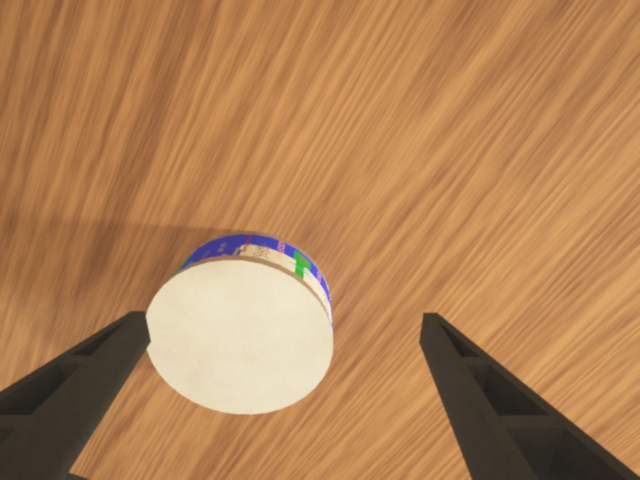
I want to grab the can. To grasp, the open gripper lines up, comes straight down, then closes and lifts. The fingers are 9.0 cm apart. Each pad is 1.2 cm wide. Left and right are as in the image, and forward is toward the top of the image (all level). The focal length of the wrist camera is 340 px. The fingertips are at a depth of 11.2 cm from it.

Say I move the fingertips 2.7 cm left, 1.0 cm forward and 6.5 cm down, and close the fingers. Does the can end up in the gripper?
No

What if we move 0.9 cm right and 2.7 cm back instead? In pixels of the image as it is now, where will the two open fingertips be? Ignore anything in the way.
[188, 389] and [438, 389]

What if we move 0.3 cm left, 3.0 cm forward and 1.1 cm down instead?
[137, 228] and [413, 231]
